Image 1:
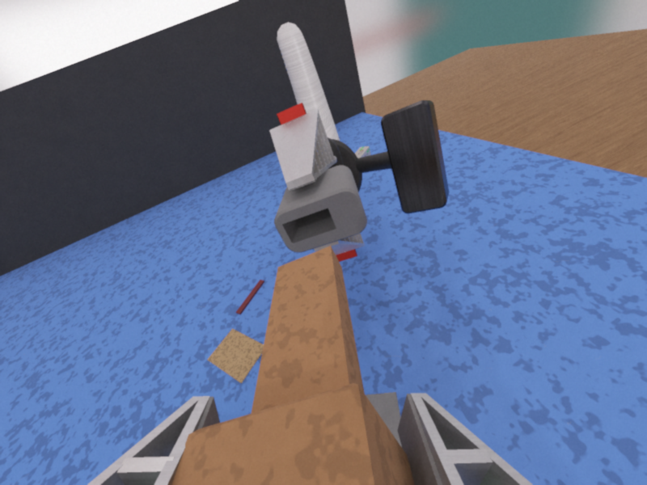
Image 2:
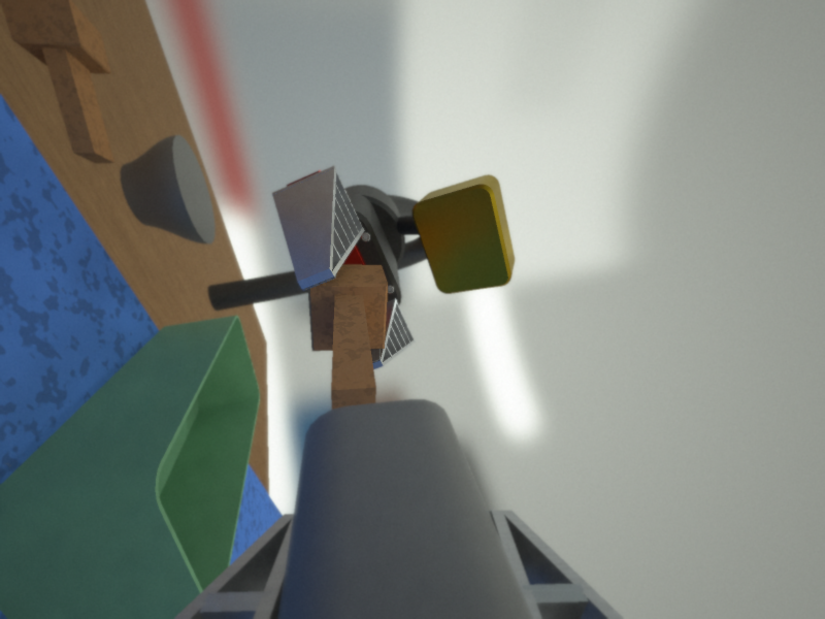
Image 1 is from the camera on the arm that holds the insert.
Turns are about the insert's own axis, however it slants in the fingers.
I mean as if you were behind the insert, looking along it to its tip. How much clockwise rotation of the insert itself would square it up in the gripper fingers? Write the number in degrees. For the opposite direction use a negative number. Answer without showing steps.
+26
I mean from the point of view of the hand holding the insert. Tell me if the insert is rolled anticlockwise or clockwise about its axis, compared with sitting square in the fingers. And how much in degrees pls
Anticlockwise, 26°
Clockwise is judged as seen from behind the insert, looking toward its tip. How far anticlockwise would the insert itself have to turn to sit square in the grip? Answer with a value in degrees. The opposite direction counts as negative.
-26
